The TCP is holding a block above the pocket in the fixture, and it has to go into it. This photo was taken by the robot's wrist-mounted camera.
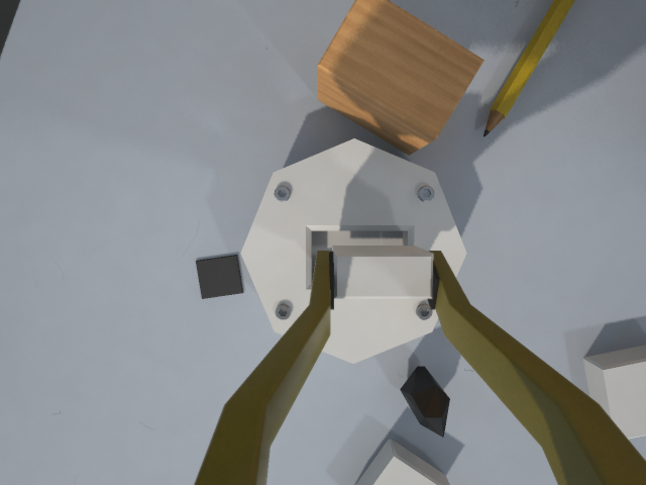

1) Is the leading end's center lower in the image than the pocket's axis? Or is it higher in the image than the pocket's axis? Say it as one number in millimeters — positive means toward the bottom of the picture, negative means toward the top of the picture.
2.3
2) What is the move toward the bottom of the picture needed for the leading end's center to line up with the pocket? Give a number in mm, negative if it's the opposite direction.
-2.3
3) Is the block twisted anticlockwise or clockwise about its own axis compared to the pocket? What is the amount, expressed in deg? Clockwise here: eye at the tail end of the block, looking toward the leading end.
0 degrees
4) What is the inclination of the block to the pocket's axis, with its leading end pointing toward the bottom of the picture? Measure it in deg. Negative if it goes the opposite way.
0
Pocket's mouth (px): (359, 257)
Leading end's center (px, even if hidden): (372, 263)
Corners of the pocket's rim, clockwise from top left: (311, 230), (408, 230), (408, 284), (311, 284)
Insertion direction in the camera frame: [0.00, -0.07, 1.00]
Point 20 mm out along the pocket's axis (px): (364, 264)
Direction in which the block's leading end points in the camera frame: [0.00, -0.07, 1.00]
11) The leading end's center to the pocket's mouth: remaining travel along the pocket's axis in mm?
Unclear when looking along the axis: roughly 0 to 16 mm. A look from the side would settle it.
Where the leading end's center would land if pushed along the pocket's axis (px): (372, 263)
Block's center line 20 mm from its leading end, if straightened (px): (379, 271)
